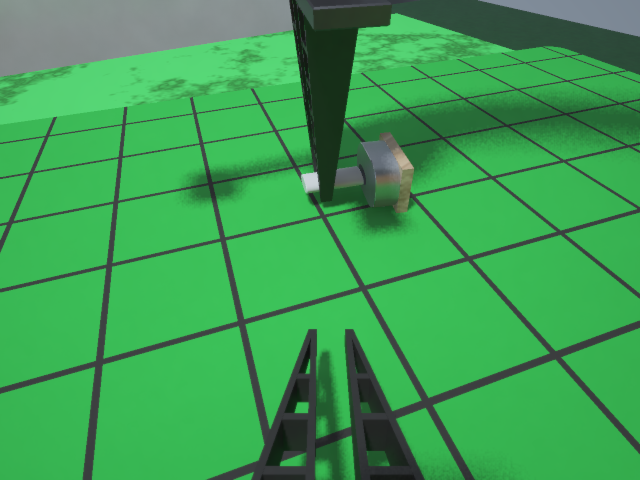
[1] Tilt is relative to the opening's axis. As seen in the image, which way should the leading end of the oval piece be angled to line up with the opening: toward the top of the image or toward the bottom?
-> bottom
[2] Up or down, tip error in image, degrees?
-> Up 2°
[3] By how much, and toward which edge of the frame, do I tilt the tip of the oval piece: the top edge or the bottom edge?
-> 2° toward the bottom edge
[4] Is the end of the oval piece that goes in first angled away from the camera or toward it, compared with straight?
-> away
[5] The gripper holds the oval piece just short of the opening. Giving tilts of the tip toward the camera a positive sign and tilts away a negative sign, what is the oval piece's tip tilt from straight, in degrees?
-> -3°
